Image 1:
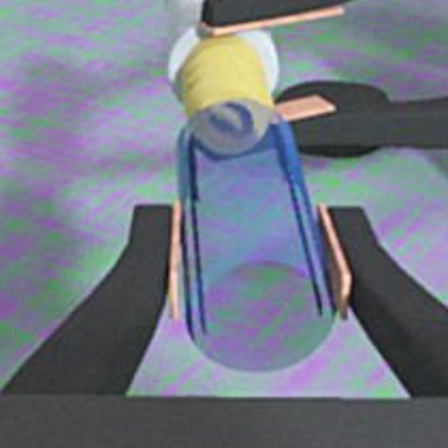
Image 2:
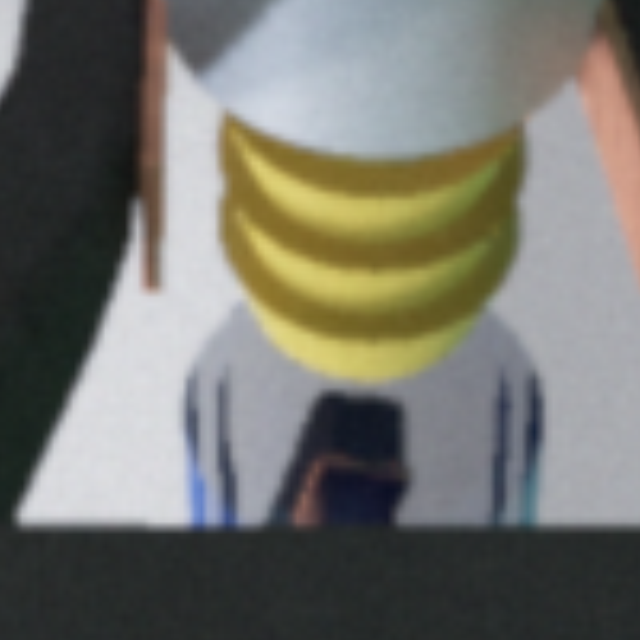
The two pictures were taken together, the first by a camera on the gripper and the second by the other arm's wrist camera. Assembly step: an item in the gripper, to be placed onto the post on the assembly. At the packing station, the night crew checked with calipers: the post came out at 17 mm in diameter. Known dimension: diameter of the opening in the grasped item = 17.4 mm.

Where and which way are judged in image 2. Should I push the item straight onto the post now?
Yes. It's lined up and straight, so push it straight on.
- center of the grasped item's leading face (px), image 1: [235, 151]
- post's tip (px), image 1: [231, 123]
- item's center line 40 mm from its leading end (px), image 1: [255, 278]
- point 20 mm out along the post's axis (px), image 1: [238, 173]
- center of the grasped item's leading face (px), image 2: [363, 405]
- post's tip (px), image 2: [366, 284]
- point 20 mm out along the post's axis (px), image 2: [357, 486]
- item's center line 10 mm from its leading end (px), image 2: [362, 502]
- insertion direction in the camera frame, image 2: [-0.01, -0.71, -0.70]
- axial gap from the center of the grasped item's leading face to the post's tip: 11.6 mm
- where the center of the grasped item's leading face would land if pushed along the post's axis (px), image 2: [368, 284]
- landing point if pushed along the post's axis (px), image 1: [230, 123]
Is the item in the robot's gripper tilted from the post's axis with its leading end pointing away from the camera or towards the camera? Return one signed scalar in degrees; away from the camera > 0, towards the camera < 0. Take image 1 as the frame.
-1.1
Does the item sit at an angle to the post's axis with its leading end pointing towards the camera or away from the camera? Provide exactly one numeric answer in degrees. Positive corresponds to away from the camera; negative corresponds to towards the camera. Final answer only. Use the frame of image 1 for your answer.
-1.1
